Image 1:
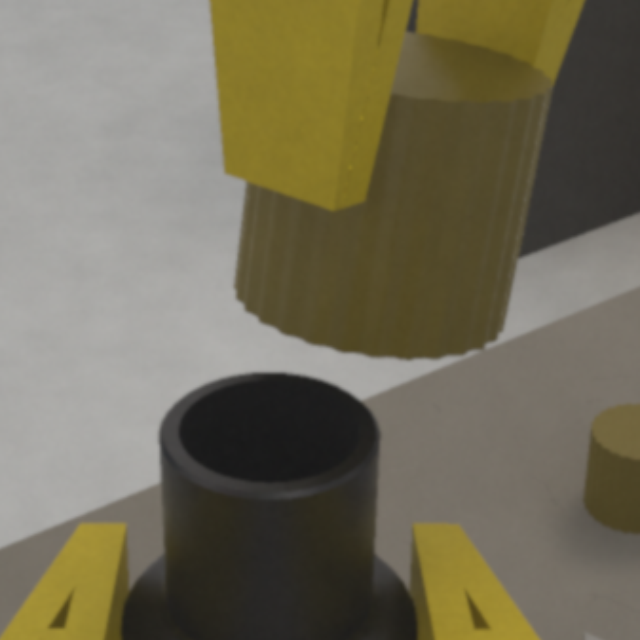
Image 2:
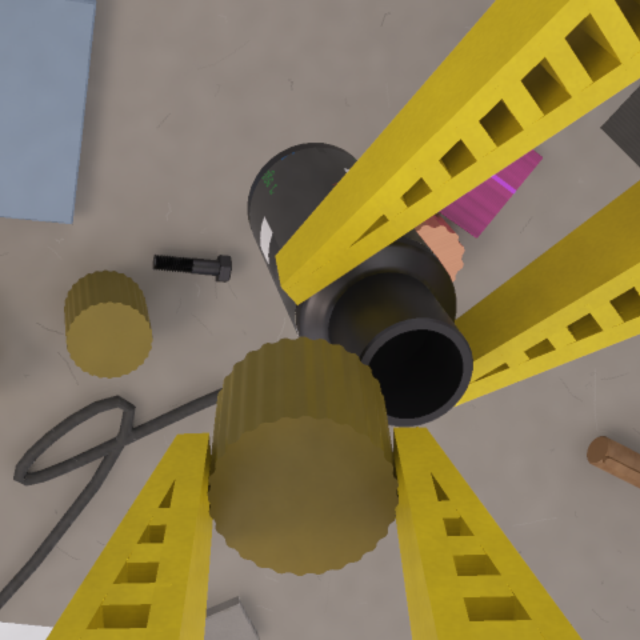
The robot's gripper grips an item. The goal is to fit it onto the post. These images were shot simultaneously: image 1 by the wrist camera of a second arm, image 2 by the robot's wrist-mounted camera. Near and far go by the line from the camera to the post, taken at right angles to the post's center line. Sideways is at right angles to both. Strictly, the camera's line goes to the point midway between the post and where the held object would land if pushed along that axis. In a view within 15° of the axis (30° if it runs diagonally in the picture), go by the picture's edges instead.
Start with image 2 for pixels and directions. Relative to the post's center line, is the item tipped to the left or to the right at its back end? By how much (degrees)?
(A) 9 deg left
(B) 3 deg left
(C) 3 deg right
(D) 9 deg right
A
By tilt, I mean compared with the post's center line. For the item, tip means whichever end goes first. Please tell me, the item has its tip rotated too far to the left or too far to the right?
Too far to the right.
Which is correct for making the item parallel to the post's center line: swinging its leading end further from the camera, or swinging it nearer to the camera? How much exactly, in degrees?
Nearer, 5 deg
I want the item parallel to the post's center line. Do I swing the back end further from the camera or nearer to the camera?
Further
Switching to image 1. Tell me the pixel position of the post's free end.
x=269, y=428
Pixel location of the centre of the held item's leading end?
x=368, y=303
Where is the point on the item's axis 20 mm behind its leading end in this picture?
x=402, y=92
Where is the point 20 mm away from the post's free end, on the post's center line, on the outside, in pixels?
x=269, y=218
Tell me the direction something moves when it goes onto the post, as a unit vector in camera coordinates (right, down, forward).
[0.01, 0.83, 0.55]
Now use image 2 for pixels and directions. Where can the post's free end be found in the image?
x=414, y=375
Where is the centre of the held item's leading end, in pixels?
x=300, y=412
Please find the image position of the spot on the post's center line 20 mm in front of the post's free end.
x=456, y=443
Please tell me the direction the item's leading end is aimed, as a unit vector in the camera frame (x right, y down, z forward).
[0.02, -0.46, 0.89]
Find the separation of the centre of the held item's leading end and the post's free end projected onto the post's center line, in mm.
3.1 mm
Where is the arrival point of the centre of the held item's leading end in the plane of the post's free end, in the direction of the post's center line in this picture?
x=296, y=402
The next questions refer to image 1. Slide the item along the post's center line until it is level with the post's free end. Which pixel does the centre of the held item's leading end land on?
x=367, y=331
